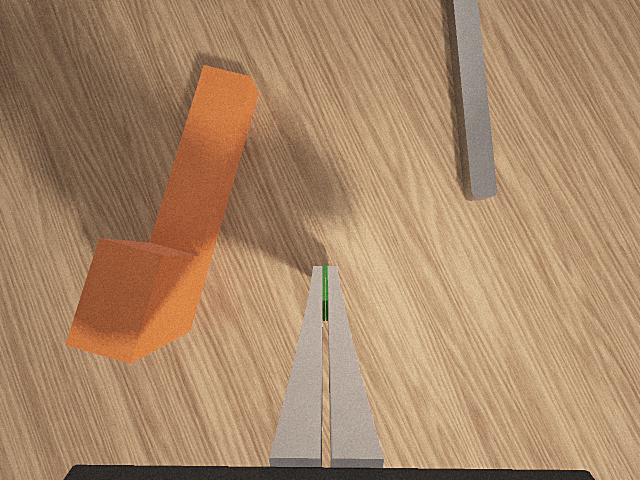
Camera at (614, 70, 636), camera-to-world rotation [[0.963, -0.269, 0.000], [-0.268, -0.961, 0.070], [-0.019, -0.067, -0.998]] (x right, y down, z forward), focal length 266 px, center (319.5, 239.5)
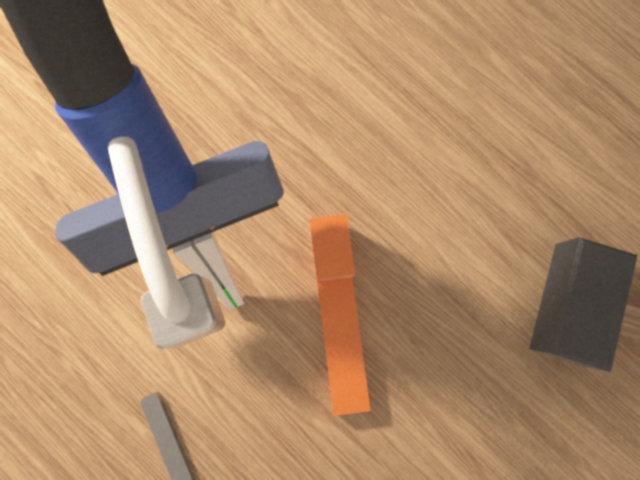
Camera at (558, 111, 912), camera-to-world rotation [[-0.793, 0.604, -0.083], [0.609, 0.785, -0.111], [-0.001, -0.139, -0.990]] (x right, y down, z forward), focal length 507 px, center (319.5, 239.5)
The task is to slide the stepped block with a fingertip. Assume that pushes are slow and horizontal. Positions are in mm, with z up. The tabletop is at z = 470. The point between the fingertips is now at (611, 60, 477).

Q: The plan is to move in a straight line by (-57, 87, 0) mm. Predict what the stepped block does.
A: It slides, and turns counterclockwise by about 20° (seen from above).

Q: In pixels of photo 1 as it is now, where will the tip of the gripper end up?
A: (197, 161)
